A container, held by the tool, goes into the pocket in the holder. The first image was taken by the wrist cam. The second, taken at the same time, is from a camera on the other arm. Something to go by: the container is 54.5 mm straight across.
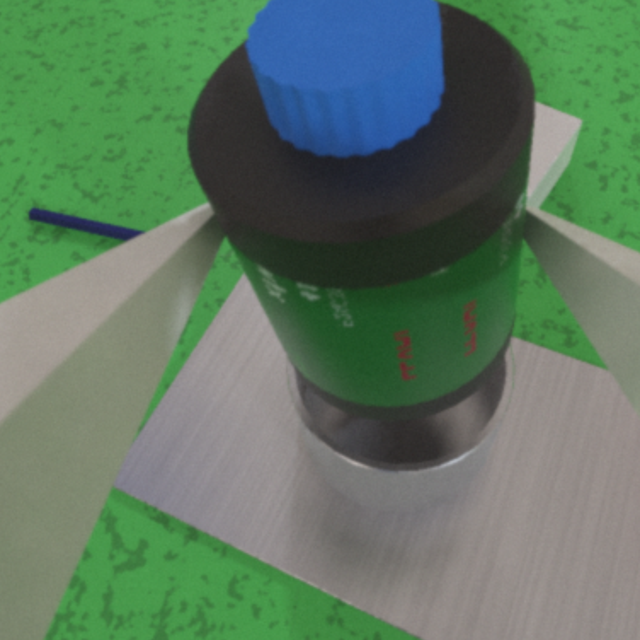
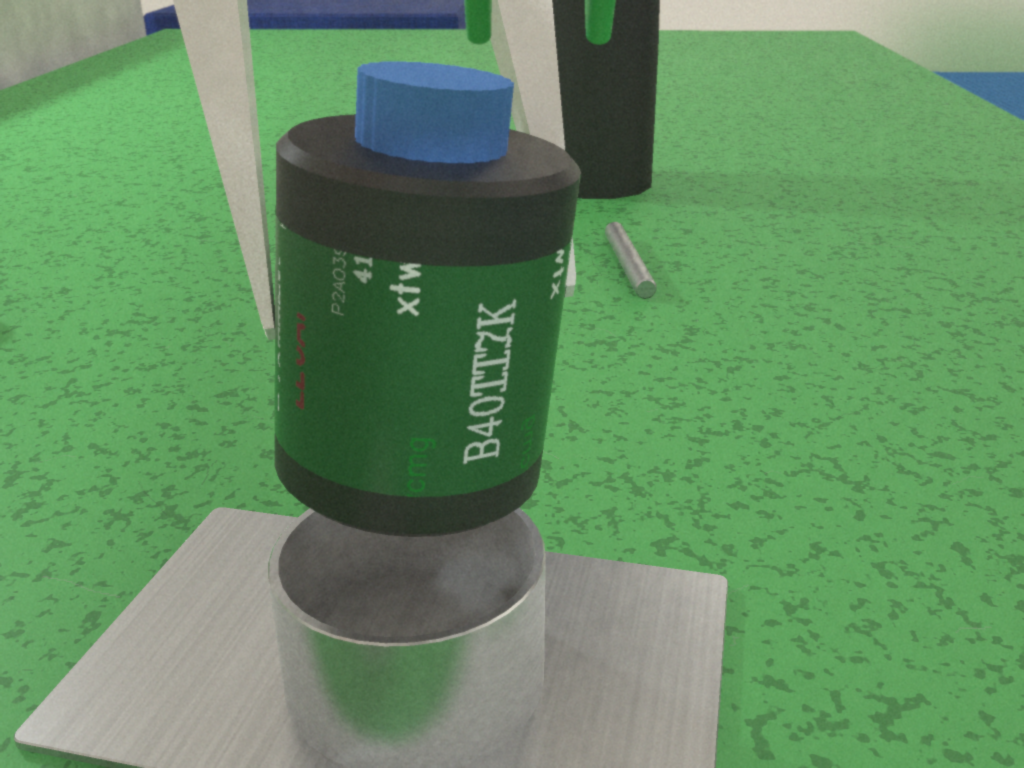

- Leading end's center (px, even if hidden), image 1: (396, 314)
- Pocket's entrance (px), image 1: (399, 358)
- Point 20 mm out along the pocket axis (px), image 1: (401, 320)
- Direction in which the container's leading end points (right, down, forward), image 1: [0.14, 0.57, 0.81]
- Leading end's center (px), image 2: (408, 467)
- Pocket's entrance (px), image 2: (408, 550)
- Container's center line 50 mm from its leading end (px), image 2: (425, 236)
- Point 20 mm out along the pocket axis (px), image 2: (403, 472)
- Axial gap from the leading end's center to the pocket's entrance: 21.7 mm
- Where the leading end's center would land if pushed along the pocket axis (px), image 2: (413, 552)
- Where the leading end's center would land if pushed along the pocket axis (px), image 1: (395, 356)
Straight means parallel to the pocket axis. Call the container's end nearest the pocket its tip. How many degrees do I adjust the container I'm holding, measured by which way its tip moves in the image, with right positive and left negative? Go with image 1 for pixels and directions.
-6.4°
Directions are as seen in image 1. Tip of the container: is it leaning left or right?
Right.
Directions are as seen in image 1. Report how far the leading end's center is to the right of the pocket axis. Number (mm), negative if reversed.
-1.2
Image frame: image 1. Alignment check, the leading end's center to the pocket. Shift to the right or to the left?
Right
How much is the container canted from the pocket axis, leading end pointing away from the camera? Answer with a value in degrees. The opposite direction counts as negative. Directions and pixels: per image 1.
0.5
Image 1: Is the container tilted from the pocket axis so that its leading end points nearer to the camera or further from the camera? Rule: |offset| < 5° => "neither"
neither
